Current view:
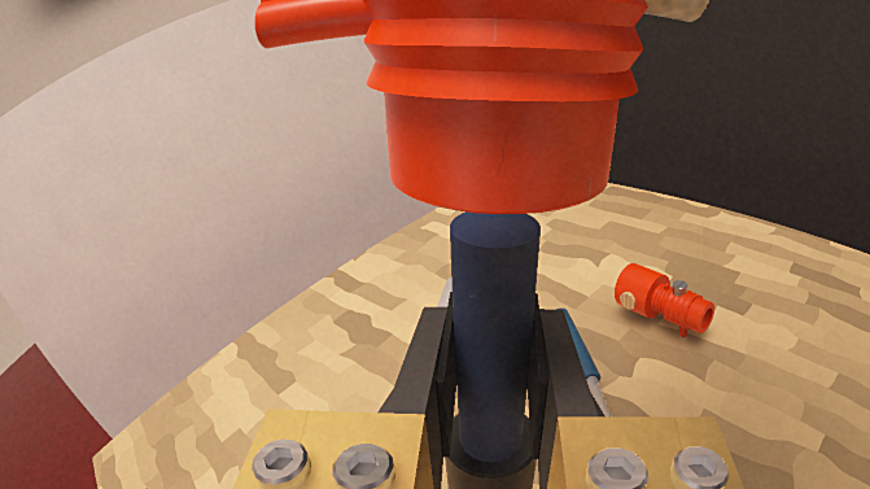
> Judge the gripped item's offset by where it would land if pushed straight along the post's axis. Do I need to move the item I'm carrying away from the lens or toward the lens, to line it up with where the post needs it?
I need to move it away from the lens.
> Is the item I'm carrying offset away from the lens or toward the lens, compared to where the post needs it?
It's offset toward the lens.
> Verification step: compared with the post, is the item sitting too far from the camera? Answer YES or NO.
NO
